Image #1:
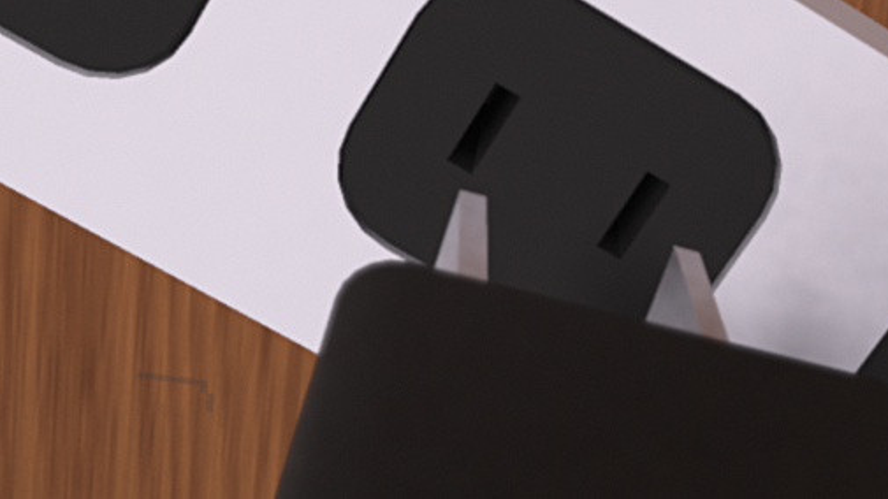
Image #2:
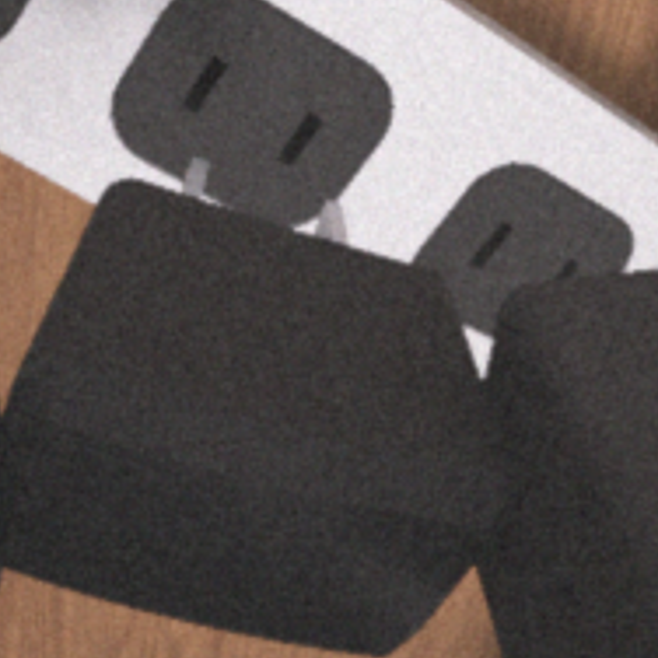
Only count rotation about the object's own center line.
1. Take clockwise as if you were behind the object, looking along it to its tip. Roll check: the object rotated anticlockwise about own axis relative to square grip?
no
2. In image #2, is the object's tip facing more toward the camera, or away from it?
away
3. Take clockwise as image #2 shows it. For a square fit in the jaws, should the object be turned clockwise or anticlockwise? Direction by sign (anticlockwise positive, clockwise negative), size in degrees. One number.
18
